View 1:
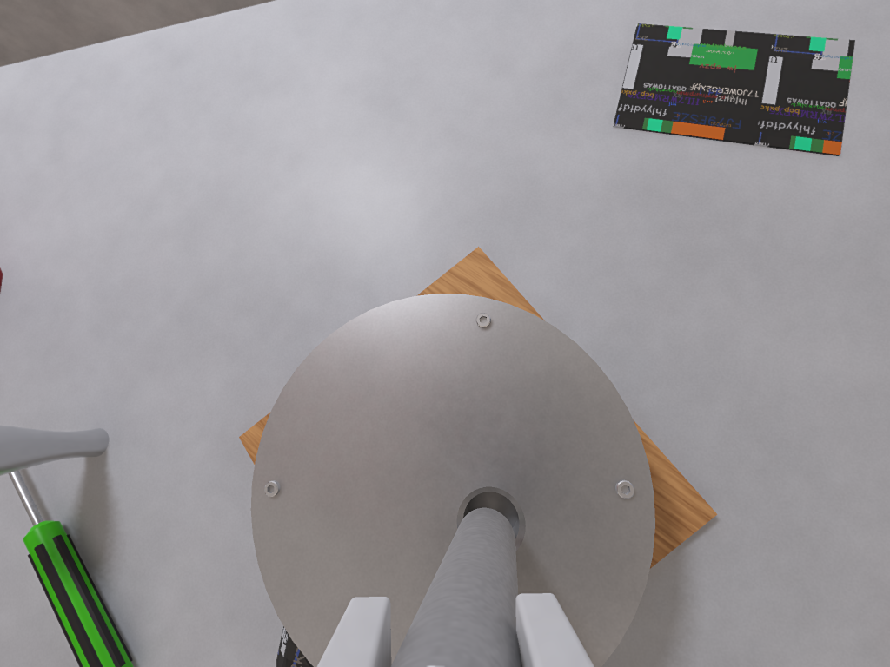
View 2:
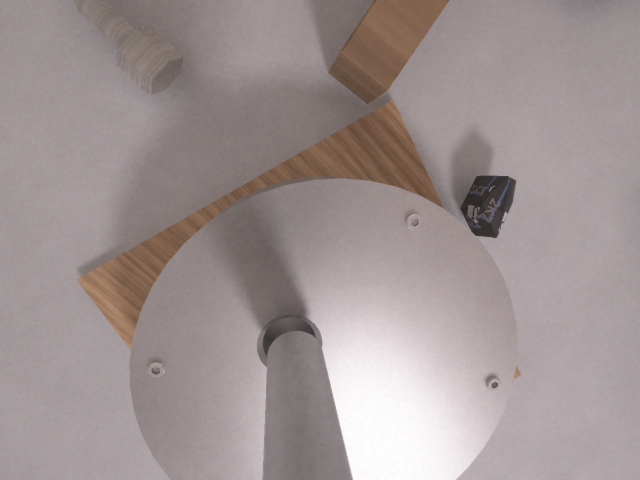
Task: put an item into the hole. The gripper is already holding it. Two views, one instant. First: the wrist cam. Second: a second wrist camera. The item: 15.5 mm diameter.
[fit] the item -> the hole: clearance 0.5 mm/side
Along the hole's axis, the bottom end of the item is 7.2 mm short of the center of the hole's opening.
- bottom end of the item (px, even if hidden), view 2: (295, 352)
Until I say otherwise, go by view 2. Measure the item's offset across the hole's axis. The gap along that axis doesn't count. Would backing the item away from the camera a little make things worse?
No
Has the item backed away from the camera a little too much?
No
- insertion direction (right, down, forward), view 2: [-0.13, -0.19, 0.97]
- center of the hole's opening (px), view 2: (289, 345)
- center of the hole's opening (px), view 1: (490, 523)
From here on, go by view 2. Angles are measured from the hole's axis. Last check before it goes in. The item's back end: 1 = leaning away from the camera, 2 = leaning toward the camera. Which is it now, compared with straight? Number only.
1
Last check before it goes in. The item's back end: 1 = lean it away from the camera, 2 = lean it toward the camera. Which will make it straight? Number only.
2
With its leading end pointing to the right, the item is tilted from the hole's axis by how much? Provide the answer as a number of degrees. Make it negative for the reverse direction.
1
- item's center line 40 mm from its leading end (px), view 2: (306, 472)
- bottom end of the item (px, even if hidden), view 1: (486, 537)
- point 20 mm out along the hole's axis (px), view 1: (486, 548)
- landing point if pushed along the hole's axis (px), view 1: (487, 528)
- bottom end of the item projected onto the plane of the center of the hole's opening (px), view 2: (293, 340)
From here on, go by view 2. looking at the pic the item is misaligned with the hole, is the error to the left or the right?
to the right
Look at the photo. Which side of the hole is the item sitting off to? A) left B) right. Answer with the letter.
B
